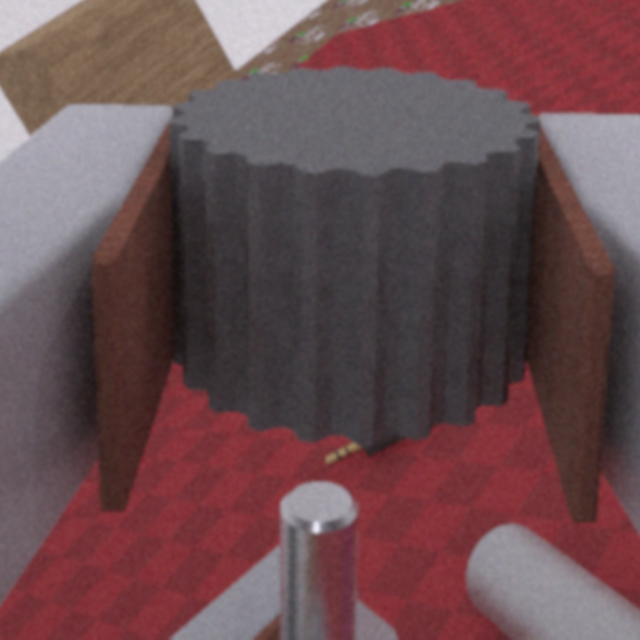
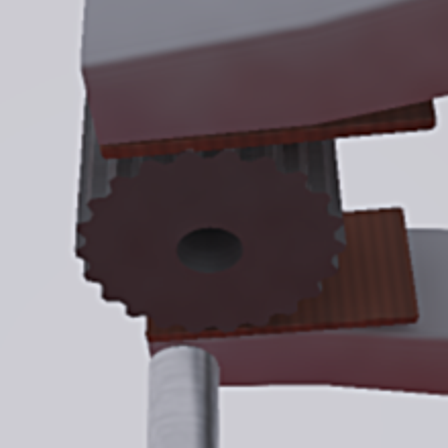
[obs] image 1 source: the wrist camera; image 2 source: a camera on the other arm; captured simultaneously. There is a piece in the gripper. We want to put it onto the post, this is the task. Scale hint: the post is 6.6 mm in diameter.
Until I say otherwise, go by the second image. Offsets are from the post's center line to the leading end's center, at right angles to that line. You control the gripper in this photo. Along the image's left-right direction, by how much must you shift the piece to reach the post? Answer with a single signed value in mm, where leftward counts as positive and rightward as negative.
+2.7 mm
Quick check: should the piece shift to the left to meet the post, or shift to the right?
It should shift to the left.
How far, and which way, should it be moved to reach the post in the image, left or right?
2.7 mm left
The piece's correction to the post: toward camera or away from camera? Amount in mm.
Toward camera, 2.1 mm.
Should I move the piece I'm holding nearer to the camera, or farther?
I should move it nearer.
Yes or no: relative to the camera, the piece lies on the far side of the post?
Yes
